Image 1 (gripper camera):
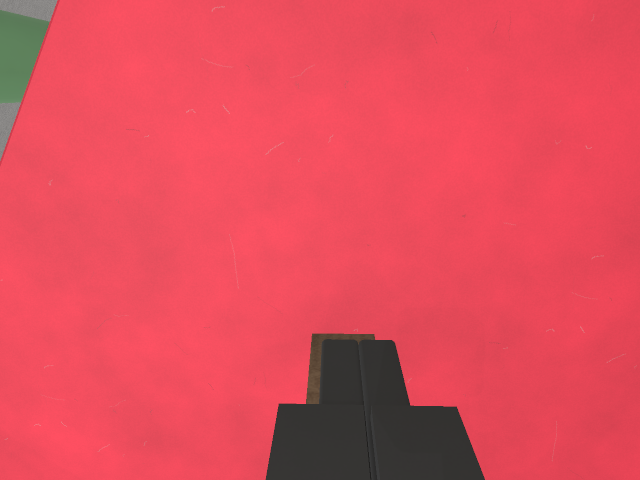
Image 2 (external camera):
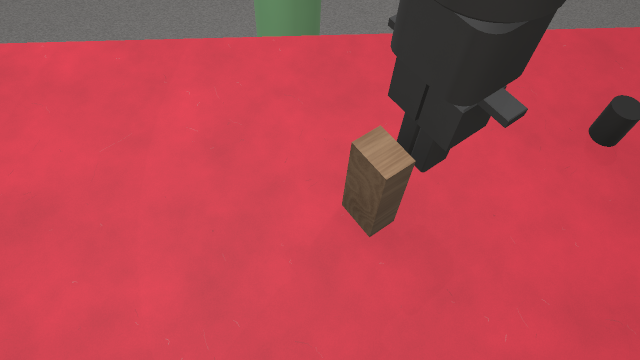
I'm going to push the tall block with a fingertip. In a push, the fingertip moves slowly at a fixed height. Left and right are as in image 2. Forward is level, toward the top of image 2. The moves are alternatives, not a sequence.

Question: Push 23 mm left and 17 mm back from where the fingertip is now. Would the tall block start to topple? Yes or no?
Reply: Yes

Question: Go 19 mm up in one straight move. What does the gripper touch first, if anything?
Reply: Nothing
